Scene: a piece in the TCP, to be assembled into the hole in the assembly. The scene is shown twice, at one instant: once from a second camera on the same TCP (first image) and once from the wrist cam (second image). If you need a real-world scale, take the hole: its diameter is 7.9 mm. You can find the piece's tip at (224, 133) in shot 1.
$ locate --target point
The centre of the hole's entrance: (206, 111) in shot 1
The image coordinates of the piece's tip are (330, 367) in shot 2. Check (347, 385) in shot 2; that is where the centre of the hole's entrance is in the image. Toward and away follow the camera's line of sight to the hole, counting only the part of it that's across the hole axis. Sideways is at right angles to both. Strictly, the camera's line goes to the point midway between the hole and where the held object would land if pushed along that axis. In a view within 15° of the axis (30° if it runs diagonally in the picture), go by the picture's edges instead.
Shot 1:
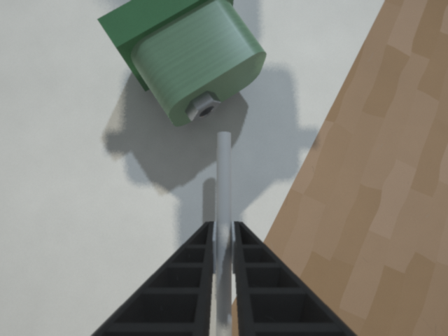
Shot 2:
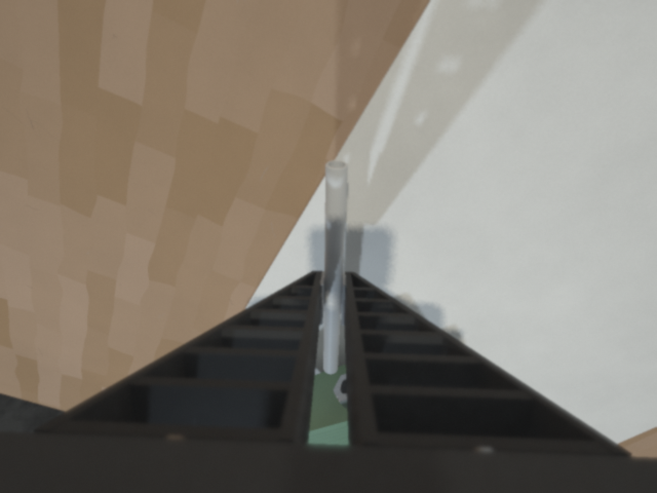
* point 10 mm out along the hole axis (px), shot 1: (218, 129)
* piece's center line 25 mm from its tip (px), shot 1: (224, 187)
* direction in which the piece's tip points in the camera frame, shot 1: [0.00, -0.99, 0.13]
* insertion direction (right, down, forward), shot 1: [-0.55, -0.83, 0.08]
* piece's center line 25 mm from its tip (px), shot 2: (331, 331)
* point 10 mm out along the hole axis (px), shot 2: (335, 373)
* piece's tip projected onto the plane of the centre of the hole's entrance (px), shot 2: (344, 382)
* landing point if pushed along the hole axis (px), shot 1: (209, 111)
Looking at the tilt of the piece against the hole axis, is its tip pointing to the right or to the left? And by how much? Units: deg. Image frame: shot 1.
right, 33°
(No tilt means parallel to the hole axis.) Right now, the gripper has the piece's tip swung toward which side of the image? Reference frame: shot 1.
Right
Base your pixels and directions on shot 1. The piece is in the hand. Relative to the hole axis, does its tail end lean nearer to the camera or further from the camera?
nearer
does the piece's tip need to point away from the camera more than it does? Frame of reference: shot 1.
no
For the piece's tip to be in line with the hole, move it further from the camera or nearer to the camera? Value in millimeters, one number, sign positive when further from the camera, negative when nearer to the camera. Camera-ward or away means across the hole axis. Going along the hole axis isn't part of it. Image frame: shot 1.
-2.3
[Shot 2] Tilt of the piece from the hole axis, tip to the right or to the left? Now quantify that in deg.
left, 25°
